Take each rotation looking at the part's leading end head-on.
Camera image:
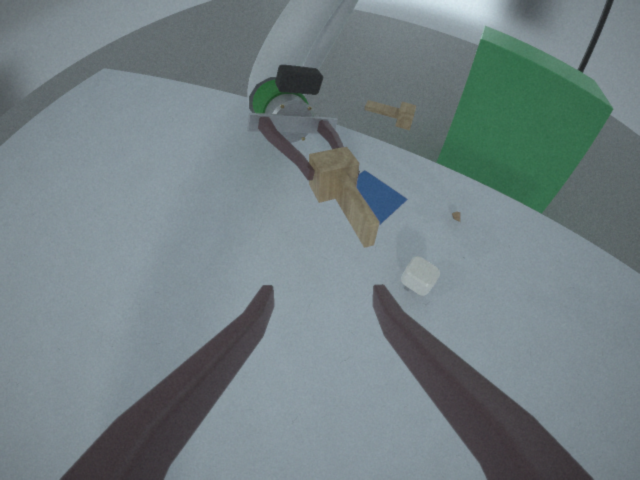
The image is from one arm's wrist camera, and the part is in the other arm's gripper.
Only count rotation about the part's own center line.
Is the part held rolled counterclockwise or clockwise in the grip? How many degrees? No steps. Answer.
Counterclockwise, 13.8 degrees
